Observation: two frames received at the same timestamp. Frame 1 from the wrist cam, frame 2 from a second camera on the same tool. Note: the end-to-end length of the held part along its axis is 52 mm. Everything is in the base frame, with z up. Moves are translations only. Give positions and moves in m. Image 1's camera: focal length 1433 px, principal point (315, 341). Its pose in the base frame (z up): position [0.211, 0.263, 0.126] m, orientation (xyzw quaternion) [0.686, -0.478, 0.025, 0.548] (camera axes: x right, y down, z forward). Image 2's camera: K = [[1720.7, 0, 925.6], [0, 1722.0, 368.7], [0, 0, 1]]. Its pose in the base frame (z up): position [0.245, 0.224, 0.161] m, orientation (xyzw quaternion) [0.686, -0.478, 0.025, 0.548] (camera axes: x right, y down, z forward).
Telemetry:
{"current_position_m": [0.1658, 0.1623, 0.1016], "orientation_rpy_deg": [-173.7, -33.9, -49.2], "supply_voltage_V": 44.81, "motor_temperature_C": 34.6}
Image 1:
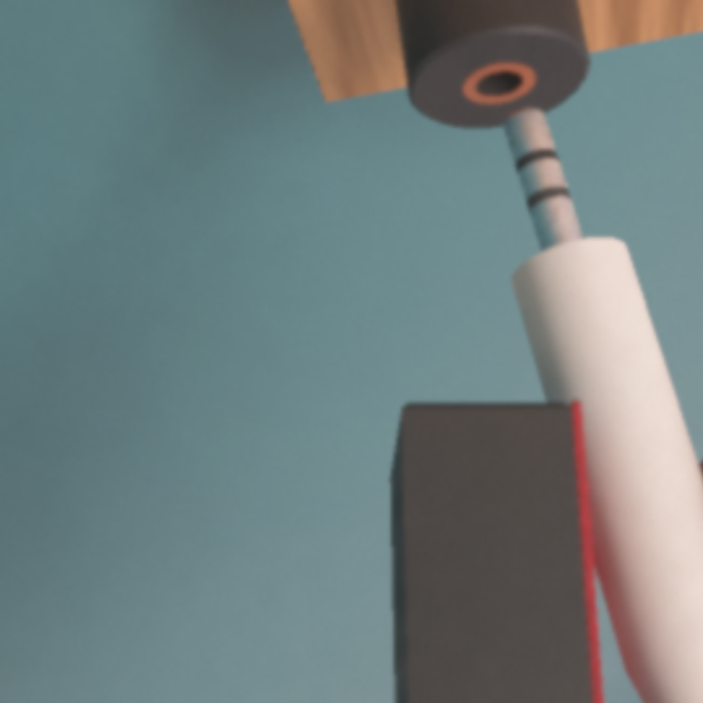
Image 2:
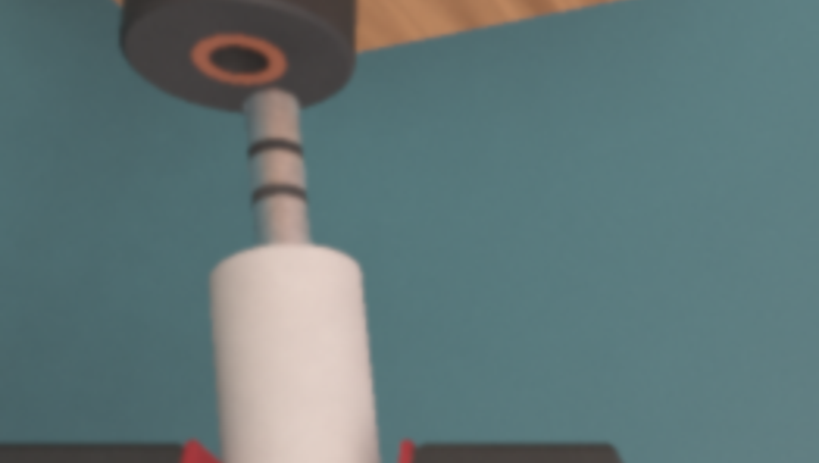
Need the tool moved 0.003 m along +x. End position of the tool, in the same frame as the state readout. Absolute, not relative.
[0.1688, 0.1623, 0.1016]
